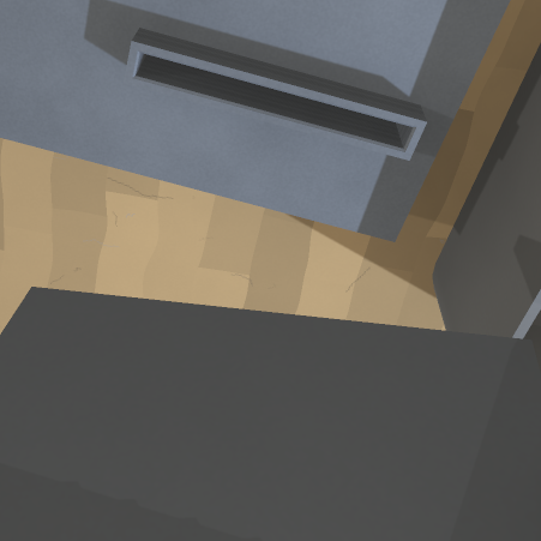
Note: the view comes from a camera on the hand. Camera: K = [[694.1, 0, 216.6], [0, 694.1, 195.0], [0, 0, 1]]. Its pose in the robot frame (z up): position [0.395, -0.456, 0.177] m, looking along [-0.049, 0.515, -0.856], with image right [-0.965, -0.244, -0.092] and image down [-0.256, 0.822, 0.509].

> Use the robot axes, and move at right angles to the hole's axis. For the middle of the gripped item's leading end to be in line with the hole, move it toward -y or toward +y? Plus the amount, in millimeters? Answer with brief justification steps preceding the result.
Move to the right ≈ -0.4 mm, along [-0.97, -0.24, 0.00]
Move away from the viewer ≈ 3.8 mm, along [-0.24, 0.97, 0.00]
y: -0.4 × -0.24 + 3.8 × 0.97 = 3.8 mm
Final answer: +y, 3.8 mm
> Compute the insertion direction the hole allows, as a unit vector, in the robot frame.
[0.00, 0.00, -1.00]
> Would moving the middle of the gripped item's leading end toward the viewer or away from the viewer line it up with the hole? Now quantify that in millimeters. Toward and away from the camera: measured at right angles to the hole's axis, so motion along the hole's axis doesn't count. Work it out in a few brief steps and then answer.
Leading end at (265, 322), hole at (274, 102)
Gap along the axis ≈ 81.4 mm
Pushed straight in, it lands at (276, 87)
Its miss has a component of 15.2 px toward the viewer
Scale that way ≈ 4.03 px/mm
Offset = 15.2 / 4.03 = 3.8 mm
Final answer: Away, 3.8 mm
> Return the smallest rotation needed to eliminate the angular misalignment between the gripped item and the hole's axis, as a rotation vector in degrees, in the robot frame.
[3, -5, 0]
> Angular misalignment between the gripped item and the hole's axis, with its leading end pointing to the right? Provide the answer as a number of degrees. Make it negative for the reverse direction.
+6
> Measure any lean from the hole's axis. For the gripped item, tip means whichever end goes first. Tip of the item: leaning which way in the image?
Right
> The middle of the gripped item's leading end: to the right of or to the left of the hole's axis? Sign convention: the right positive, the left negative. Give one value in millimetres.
+0.4
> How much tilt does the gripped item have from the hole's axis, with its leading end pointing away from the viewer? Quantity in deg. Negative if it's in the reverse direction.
-2
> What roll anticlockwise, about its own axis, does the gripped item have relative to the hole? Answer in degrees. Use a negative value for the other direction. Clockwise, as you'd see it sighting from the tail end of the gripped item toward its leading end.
+16
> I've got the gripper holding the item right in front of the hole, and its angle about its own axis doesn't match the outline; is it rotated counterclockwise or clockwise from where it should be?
It's rotated 16° counterclockwise from where it should be.
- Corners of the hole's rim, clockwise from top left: (139, 53), (413, 128), (403, 149), (135, 76)
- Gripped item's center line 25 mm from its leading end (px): (231, 491)
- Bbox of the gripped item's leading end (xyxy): [32, 285, 531, 364]
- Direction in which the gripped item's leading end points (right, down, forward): [0.19, -0.52, 0.83]
